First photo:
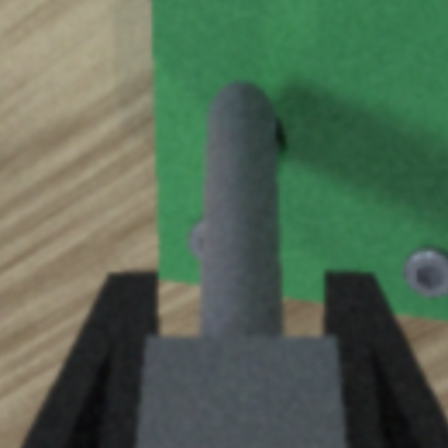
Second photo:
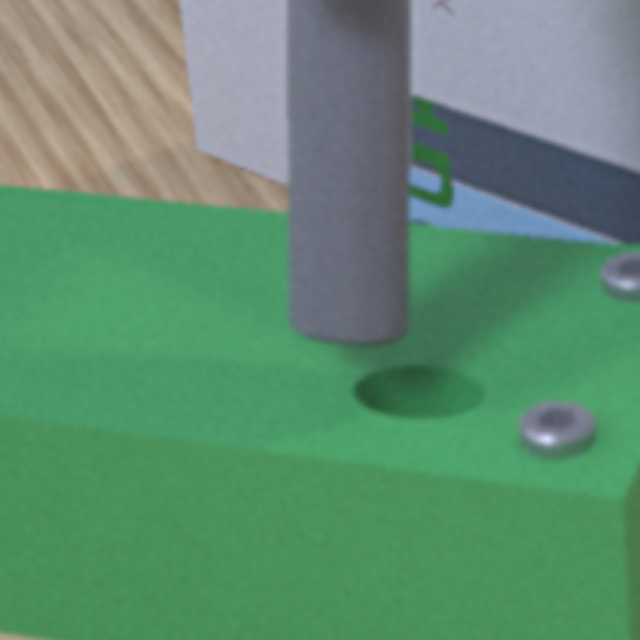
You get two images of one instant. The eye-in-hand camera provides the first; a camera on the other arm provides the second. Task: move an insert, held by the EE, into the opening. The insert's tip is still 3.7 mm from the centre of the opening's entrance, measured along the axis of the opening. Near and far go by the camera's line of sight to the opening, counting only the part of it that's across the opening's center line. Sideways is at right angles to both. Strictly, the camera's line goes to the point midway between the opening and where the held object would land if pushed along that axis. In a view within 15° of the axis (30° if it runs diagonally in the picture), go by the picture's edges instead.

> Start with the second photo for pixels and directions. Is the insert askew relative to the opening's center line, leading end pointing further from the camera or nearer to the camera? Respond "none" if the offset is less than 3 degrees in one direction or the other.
Nearer
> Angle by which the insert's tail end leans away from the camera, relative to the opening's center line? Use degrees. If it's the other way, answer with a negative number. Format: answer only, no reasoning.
13
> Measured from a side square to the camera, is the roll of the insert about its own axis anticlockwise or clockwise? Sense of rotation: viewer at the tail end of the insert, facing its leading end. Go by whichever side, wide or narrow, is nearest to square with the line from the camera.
Clockwise
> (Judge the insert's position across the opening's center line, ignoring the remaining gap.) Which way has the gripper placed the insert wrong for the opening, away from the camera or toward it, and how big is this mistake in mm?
Away from the camera, 1.6 mm.
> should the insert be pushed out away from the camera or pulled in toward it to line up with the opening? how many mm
pulled in toward the camera, 1.6 mm
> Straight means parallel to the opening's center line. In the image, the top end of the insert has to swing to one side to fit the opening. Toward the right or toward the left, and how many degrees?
Toward the left, 5°
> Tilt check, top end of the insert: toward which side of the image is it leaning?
Right
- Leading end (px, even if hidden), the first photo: (241, 120)
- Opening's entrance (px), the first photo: (251, 144)
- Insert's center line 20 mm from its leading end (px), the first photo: (241, 258)
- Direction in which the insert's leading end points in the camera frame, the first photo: [0.00, -0.44, 0.90]
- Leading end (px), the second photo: (349, 334)
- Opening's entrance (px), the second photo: (418, 392)
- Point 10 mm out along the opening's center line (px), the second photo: (406, 255)
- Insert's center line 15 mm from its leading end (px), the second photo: (348, 106)
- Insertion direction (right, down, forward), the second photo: [0.11, 0.91, 0.39]
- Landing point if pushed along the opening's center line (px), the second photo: (353, 384)
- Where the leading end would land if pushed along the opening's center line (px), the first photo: (251, 100)
